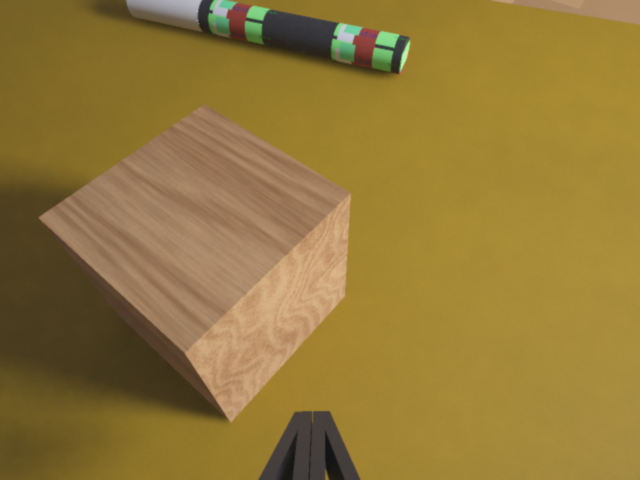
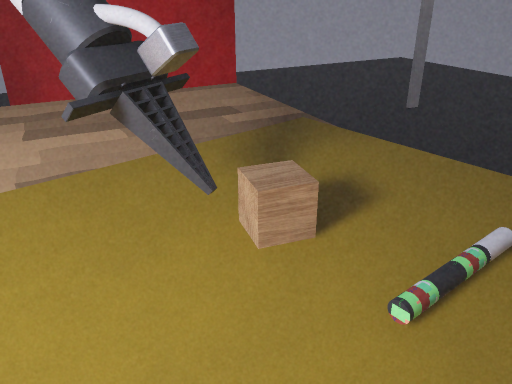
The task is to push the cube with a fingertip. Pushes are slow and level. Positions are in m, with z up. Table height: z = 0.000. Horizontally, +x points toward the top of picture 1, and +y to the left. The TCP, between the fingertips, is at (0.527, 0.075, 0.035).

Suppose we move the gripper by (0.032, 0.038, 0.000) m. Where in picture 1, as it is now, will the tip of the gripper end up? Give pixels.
(155, 287)

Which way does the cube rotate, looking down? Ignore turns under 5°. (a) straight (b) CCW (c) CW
c

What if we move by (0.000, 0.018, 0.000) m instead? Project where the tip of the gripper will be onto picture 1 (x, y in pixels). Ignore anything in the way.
(221, 427)

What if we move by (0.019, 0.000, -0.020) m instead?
(315, 369)

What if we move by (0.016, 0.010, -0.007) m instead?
(271, 359)

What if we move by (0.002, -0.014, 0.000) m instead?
(382, 418)
